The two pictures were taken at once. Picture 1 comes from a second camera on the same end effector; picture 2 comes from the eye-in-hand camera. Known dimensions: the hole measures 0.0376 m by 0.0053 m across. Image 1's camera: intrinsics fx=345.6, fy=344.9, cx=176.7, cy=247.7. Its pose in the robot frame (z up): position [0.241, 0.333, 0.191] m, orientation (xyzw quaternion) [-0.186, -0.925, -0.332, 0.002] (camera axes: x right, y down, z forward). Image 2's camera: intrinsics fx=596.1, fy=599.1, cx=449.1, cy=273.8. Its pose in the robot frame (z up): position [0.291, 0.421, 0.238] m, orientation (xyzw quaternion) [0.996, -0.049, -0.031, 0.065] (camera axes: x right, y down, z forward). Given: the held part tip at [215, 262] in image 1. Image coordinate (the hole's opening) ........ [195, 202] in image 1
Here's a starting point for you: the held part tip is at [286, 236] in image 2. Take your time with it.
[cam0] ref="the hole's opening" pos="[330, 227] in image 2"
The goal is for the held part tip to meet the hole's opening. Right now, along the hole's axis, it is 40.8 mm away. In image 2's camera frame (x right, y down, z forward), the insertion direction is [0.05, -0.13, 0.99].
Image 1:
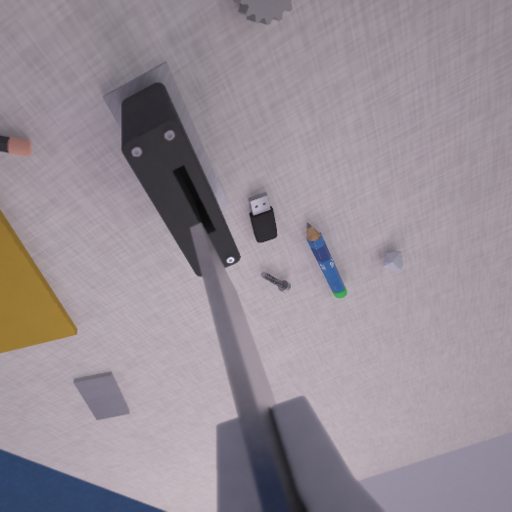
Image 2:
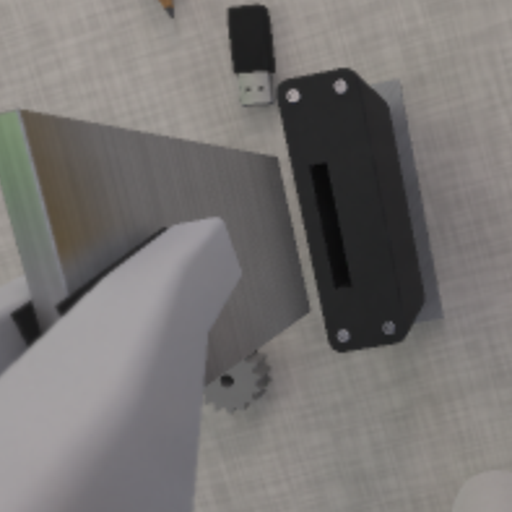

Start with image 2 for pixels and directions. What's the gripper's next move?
It's lined up and straight, so slide it straight in.
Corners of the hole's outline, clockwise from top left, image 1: [172, 171], [184, 165], [215, 230], [205, 235]
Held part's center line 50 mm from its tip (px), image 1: [257, 397]
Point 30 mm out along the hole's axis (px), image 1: [209, 243]
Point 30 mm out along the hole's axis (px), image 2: [300, 233]
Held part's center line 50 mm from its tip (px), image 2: [181, 260]
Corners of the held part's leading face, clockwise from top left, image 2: [261, 160], [278, 156], [311, 311], [294, 314]
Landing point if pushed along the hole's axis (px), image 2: [330, 227]
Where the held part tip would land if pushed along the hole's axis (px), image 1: [195, 202]
